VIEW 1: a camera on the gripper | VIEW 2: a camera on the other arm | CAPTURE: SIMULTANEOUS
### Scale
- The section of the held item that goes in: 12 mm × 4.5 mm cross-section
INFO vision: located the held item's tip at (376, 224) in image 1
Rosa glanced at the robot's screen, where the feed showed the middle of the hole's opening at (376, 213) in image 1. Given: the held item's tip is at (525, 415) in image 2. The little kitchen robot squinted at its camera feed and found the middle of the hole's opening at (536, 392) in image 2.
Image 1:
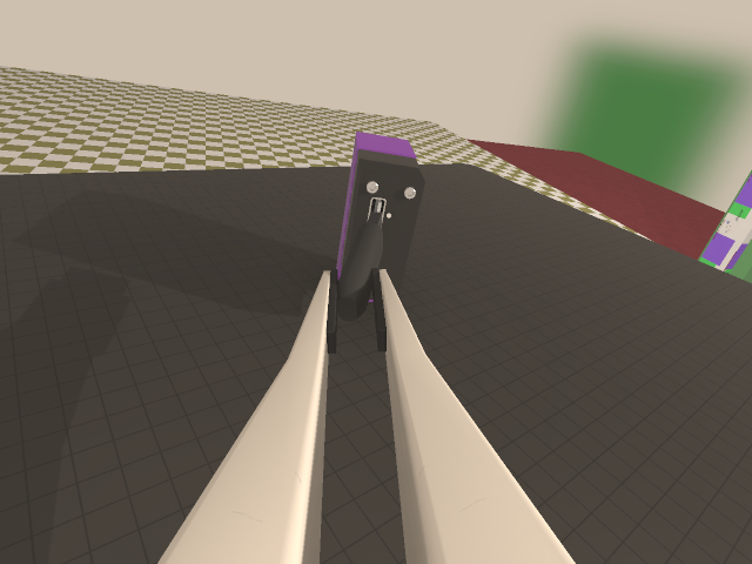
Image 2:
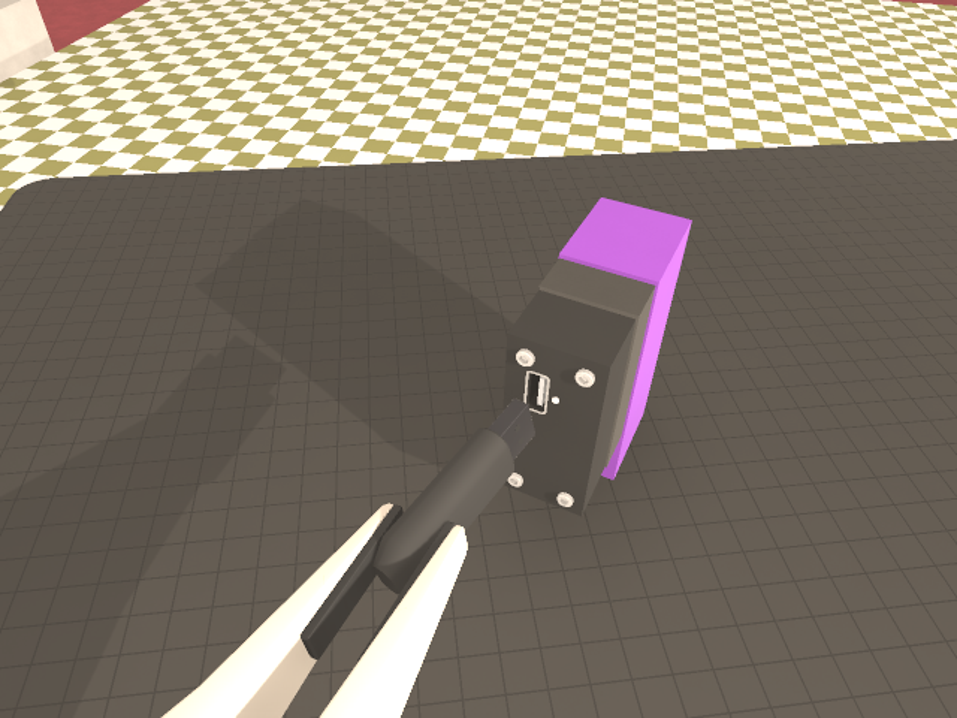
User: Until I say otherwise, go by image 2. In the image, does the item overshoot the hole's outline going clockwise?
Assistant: No.
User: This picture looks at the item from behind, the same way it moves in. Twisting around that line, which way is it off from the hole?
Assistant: Counterclockwise.
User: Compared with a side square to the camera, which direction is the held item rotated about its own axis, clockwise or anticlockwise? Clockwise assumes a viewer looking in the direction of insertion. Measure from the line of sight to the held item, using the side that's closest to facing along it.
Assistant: Anticlockwise
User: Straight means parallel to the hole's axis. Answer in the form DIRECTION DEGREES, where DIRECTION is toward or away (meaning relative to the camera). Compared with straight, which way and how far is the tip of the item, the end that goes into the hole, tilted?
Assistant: toward 14
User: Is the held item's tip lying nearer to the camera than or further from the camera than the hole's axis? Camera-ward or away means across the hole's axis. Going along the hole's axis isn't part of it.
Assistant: Further
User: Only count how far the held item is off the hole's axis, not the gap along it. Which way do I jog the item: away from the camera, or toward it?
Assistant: toward
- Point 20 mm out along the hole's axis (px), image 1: (379, 232)
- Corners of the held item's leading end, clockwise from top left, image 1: (370, 211), (381, 212), (381, 237), (371, 236)
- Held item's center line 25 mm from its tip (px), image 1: (364, 259)
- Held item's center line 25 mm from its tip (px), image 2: (465, 487)
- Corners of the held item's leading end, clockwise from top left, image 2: (514, 397), (528, 403), (536, 433), (522, 427)
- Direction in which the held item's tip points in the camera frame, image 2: [0.61, -0.65, 0.46]
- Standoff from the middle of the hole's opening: 7 mm
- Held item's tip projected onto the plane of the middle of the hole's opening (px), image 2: (536, 398)
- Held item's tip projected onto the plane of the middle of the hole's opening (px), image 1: (375, 218)
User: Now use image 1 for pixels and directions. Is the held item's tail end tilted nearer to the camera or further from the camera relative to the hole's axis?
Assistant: Further
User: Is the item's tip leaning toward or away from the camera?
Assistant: It's leaning toward the camera.
